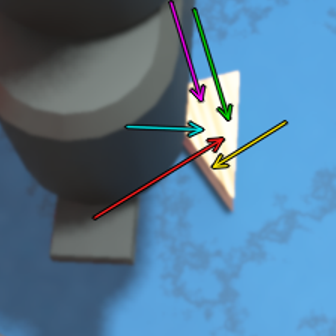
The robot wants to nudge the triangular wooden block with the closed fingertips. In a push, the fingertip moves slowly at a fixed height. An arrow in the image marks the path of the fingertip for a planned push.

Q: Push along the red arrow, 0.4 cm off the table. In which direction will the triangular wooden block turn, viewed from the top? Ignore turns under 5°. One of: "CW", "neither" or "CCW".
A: CCW
